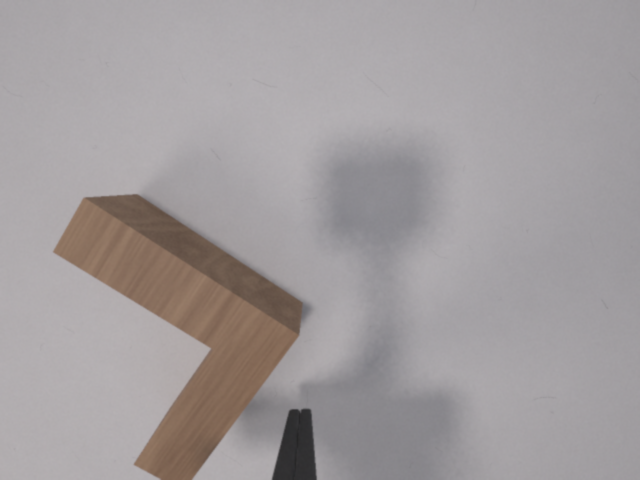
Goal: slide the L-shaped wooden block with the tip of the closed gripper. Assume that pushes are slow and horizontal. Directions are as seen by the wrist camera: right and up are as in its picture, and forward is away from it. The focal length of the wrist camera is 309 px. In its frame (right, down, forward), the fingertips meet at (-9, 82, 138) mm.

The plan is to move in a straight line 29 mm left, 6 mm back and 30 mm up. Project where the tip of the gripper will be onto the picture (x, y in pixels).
(231, 360)

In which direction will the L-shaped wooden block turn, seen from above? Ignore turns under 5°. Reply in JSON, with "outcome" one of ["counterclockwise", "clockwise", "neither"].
{"outcome": "neither"}
